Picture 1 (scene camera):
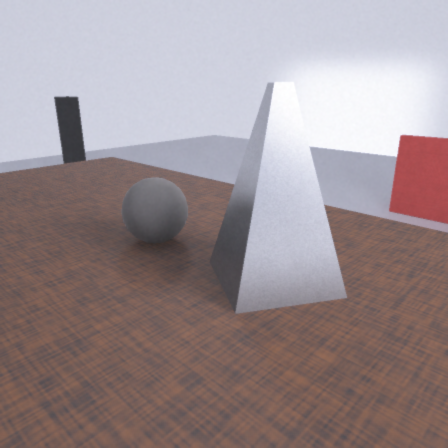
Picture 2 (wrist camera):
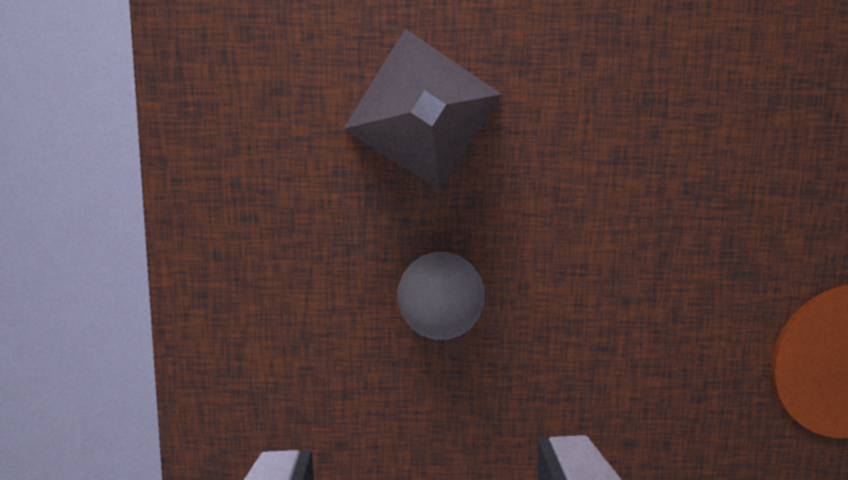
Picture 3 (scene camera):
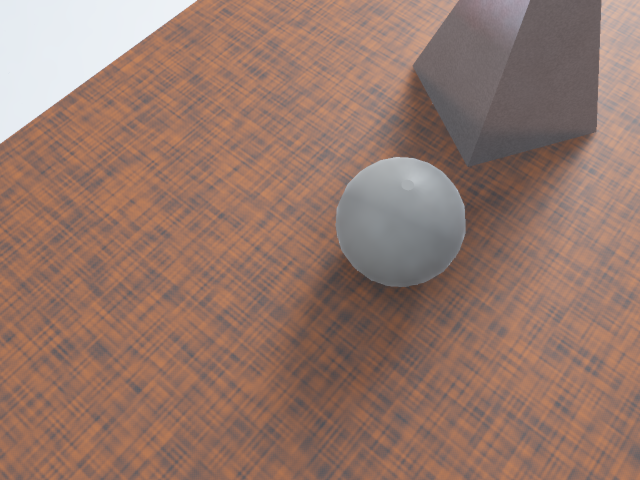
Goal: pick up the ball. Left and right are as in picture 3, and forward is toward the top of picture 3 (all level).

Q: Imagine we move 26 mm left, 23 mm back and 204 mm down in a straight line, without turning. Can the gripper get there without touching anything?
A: No
